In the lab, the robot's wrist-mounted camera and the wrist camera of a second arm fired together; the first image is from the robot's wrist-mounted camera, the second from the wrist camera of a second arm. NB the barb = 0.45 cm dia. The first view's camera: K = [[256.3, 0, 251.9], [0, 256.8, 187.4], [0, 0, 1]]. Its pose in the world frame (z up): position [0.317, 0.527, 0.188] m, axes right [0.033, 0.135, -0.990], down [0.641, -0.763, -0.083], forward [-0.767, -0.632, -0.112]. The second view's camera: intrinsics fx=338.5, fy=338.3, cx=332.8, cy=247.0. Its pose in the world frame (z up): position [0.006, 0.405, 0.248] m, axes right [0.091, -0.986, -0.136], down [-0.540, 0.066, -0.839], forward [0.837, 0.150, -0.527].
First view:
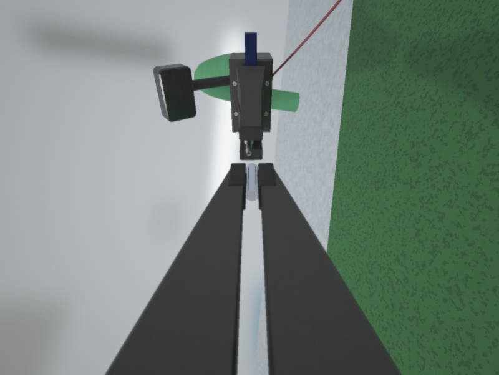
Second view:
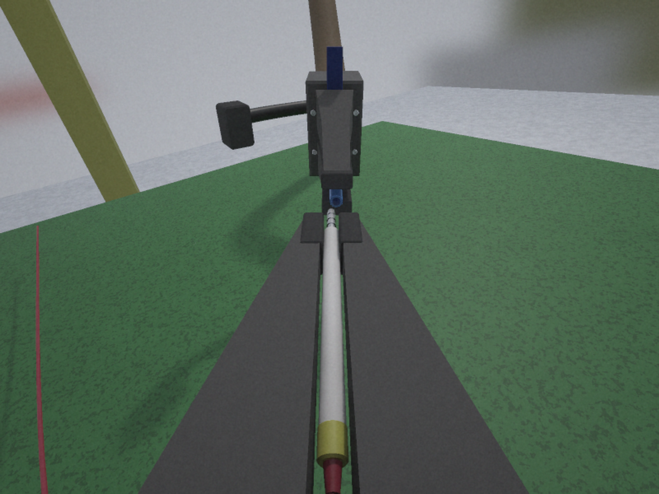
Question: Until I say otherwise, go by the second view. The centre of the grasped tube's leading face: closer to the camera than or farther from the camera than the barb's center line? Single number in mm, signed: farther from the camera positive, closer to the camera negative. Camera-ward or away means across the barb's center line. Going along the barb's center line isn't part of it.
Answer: 2
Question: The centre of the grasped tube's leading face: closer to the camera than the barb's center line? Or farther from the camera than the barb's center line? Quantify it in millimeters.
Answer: 2 mm farther
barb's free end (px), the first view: (248, 153)
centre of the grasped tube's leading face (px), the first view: (252, 167)
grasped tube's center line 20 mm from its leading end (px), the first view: (252, 184)
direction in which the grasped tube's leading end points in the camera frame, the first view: [0.00, -0.56, 0.83]
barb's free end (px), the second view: (331, 211)
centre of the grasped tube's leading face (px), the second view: (336, 201)
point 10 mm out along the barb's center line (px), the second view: (331, 202)
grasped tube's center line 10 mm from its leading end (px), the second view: (335, 193)
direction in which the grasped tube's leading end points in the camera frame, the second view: [0.01, 0.57, -0.82]
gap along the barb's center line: 16 mm
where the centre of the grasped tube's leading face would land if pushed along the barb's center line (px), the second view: (336, 215)
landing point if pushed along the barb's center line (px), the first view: (251, 156)
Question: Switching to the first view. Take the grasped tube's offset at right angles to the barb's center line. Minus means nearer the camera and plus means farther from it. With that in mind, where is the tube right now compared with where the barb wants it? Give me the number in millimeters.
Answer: +3 mm
